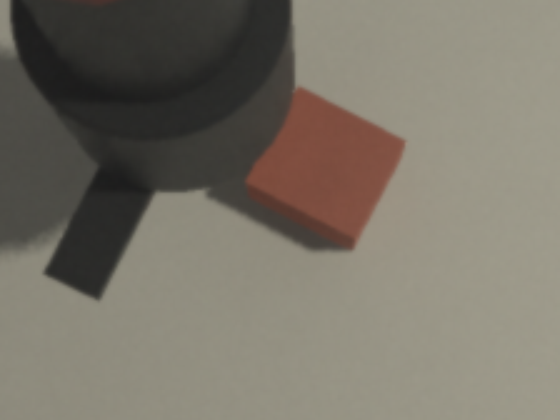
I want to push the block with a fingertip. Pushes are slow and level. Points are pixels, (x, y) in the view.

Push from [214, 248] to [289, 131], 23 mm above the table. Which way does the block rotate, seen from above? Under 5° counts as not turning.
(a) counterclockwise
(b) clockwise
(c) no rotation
b
